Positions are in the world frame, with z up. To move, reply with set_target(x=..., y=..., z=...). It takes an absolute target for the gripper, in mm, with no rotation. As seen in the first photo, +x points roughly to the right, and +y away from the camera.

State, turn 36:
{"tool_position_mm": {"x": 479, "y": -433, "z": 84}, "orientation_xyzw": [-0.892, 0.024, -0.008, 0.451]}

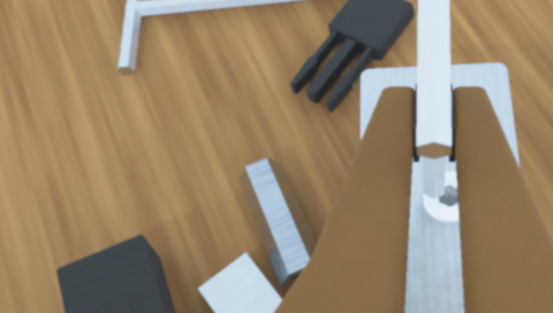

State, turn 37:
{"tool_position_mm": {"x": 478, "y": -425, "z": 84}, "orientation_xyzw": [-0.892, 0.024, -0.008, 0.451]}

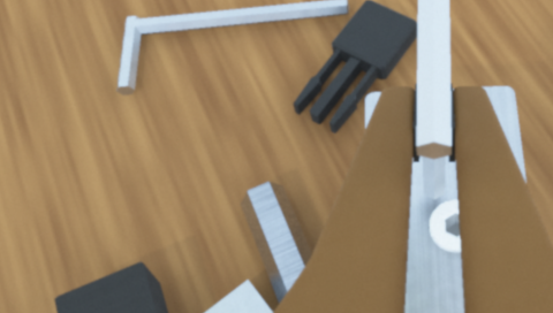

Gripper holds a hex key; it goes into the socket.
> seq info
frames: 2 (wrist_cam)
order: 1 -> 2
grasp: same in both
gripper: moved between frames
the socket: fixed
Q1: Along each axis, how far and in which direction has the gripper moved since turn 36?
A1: {"x": -1, "y": 8, "z": 0}
